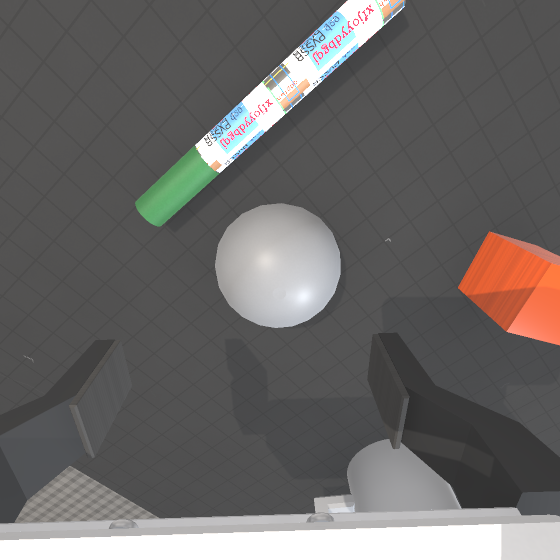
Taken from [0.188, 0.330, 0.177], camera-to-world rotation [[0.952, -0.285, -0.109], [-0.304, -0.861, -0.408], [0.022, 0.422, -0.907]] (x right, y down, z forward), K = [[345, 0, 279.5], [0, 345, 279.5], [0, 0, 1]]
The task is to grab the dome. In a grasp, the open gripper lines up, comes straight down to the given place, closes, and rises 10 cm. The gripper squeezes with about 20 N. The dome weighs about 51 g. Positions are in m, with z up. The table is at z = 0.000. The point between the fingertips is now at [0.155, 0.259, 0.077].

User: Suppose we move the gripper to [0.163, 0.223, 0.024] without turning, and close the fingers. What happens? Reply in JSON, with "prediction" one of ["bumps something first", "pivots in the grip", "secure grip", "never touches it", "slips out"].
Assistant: {"prediction": "never touches it"}

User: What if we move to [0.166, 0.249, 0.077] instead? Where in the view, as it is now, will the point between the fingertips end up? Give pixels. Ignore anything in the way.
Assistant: [283, 372]

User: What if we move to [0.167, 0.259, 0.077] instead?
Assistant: [279, 351]
